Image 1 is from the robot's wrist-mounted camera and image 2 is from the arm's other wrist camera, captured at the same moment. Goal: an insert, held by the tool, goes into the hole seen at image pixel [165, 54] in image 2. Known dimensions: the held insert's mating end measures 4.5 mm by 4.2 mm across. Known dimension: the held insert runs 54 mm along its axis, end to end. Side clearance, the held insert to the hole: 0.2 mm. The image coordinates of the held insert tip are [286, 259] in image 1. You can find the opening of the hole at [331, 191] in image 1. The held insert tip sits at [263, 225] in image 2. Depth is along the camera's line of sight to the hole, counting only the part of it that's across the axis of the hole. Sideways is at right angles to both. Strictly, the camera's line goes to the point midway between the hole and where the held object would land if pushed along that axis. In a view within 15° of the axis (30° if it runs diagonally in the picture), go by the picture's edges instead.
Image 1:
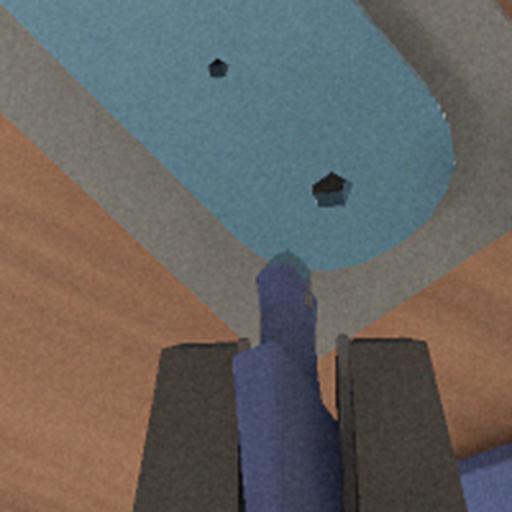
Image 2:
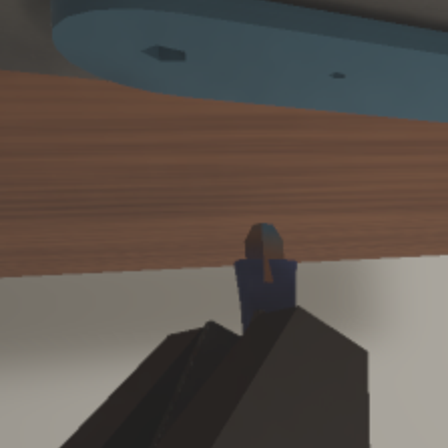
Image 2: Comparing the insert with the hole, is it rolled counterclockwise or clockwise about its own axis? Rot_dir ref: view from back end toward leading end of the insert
clockwise
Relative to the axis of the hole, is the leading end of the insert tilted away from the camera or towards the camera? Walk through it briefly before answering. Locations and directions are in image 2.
If it were straight, the insert would be seen about 81° from end-on
It's seen about 74° from end-on
Its back end leans 81 - 74 = 7° towards the camera, so its leading end points away from the camera
=> away
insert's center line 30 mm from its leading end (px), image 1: [292, 487]
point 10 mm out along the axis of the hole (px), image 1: [343, 238]
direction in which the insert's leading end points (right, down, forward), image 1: [0.01, -0.63, 0.78]
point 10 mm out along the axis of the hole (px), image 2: [171, 132]
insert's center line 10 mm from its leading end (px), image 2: [268, 299]
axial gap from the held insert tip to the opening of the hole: 22.2 mm
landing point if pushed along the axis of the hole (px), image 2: [250, 58]
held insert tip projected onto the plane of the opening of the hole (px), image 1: [266, 148]
